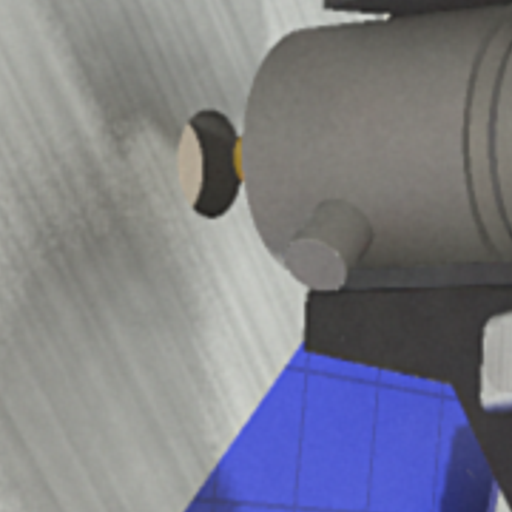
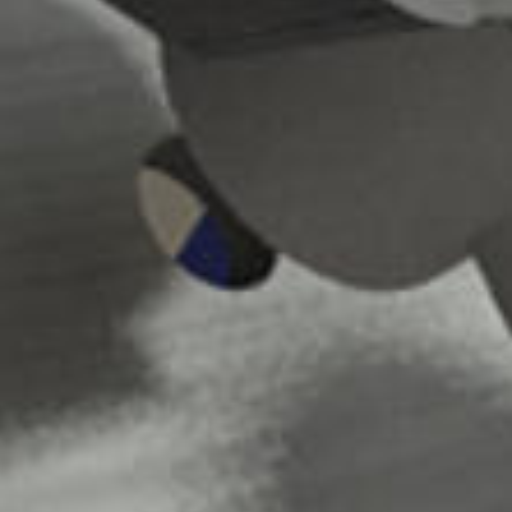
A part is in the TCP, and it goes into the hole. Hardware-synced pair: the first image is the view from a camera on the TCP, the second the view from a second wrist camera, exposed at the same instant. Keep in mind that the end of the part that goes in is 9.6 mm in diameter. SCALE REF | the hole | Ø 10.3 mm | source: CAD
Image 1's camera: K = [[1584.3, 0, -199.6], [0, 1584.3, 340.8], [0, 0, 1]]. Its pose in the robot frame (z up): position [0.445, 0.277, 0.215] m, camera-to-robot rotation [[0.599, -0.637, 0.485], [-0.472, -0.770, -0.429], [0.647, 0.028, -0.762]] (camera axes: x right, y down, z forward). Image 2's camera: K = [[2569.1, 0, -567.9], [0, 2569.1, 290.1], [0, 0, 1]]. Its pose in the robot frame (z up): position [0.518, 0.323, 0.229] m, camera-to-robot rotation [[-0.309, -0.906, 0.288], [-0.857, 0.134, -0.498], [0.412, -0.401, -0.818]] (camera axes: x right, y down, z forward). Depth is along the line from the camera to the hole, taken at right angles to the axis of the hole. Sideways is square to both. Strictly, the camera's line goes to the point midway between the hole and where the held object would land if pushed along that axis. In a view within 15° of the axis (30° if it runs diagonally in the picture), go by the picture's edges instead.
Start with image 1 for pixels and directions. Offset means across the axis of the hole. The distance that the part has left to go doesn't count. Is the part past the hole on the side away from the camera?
Yes
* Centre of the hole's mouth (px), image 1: (211, 163)
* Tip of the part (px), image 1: (250, 157)
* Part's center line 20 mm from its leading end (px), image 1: (460, 145)
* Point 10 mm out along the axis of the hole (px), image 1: (306, 157)
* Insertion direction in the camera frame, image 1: [-0.65, -0.03, 0.76]
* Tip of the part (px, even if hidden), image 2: (242, 161)
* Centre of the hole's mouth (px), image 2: (210, 211)
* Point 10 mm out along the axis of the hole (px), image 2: (330, 134)
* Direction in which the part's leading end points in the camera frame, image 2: [-0.43, 0.42, 0.80]
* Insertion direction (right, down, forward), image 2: [-0.41, 0.40, 0.82]
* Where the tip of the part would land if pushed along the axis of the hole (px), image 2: (207, 184)
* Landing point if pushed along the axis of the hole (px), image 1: (221, 159)
